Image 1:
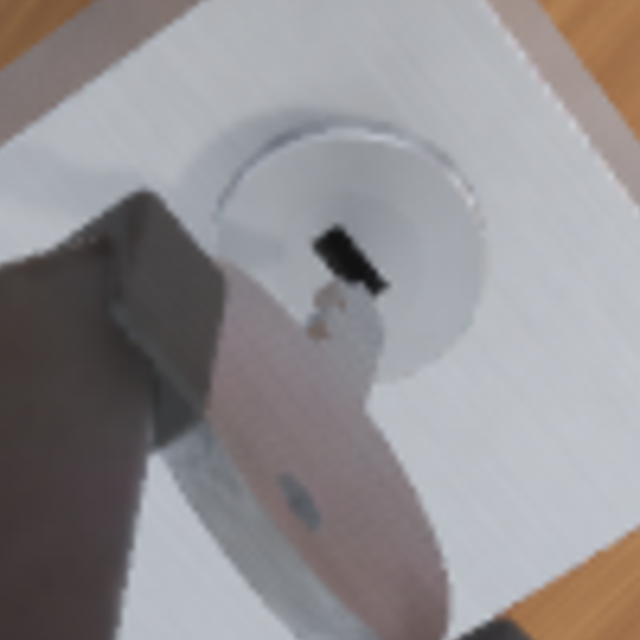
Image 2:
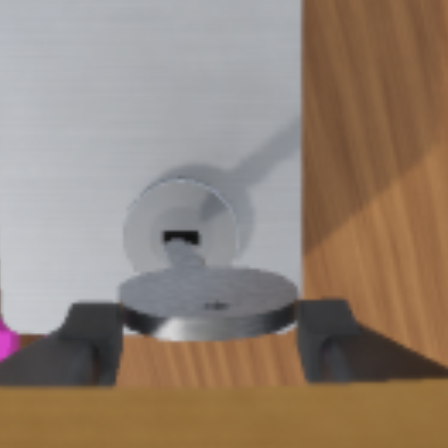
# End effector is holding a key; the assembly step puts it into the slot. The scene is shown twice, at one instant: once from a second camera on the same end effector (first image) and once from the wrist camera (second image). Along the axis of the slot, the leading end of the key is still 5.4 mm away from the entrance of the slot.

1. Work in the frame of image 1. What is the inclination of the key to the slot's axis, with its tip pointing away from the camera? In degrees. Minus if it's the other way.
+7

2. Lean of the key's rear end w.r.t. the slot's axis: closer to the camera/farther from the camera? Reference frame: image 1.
Closer

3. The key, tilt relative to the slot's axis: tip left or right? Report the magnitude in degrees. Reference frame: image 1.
6 deg right

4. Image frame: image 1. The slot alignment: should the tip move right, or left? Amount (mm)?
0 mm

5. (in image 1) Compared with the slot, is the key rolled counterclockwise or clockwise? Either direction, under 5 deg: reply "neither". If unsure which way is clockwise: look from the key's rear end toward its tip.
neither
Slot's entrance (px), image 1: (349, 265)
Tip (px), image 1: (353, 297)
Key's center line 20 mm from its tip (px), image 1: (324, 381)
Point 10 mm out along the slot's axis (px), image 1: (348, 316)
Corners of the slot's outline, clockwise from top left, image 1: (308, 243), (338, 222), (390, 287), (359, 307)
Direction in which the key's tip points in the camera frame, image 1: [0.08, -0.14, 0.99]
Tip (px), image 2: (177, 245)
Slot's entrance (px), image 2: (181, 238)
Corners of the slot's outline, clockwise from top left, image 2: (162, 230), (199, 230), (199, 245), (163, 245)
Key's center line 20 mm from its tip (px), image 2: (193, 274)
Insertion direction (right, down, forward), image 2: [-0.05, -0.09, 0.99]
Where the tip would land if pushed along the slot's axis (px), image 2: (178, 238)
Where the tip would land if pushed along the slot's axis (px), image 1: (353, 270)
